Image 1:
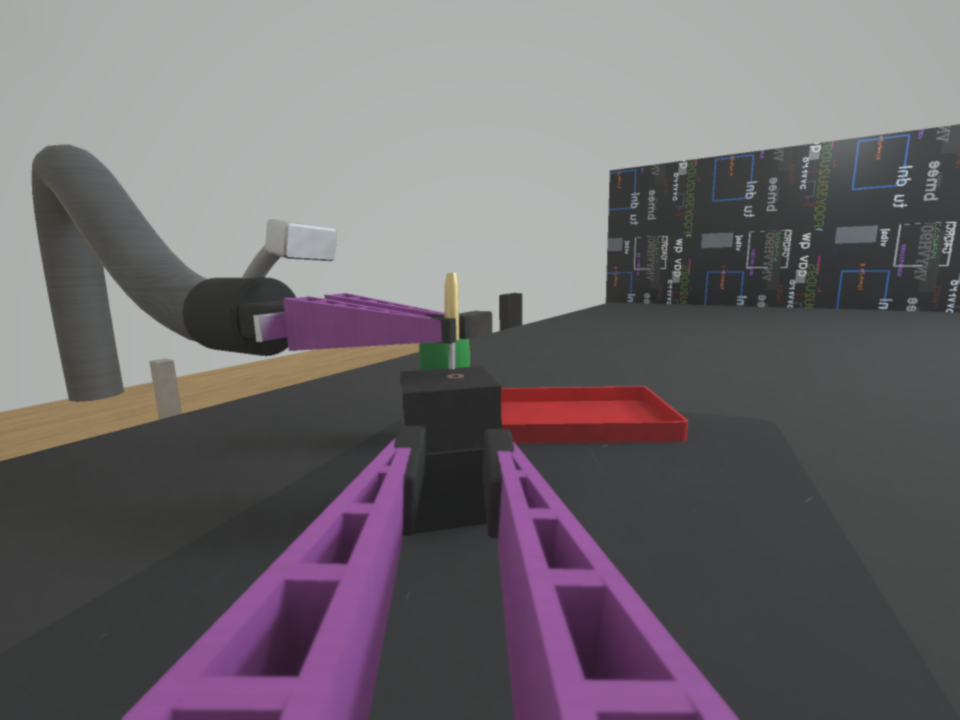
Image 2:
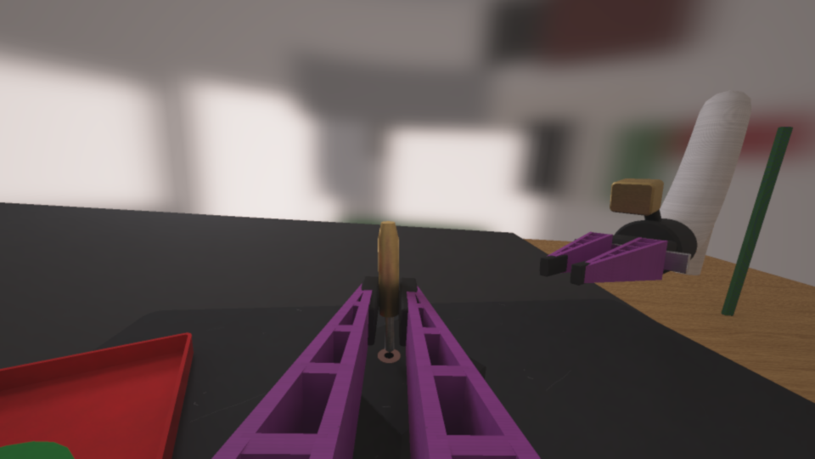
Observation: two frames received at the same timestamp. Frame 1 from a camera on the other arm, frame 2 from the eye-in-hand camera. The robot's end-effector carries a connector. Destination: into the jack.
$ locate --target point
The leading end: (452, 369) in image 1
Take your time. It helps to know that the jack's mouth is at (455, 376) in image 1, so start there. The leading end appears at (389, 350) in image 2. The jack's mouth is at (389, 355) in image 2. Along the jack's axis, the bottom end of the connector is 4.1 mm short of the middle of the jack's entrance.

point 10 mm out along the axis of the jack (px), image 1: (454, 359)
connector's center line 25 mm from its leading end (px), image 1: (451, 327)
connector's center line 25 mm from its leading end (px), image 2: (389, 297)
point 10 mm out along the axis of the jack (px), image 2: (390, 335)
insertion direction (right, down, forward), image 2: [-0.06, 0.98, 0.20]
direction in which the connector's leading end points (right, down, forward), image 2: [0.00, 0.98, 0.21]
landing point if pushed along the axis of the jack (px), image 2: (389, 358)
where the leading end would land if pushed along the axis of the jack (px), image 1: (452, 375)
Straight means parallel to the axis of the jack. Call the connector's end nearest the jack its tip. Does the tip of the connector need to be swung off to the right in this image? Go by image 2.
No.
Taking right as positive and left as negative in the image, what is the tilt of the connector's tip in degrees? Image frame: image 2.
3.2°
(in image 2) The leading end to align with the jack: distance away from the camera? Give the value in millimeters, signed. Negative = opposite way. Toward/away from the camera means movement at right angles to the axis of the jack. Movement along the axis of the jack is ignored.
2
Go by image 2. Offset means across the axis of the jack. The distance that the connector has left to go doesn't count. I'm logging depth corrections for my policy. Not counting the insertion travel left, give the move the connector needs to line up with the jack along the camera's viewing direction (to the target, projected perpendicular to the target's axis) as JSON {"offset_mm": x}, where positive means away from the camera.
{"offset_mm": 2}
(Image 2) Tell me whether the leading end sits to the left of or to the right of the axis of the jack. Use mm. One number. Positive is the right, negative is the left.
0
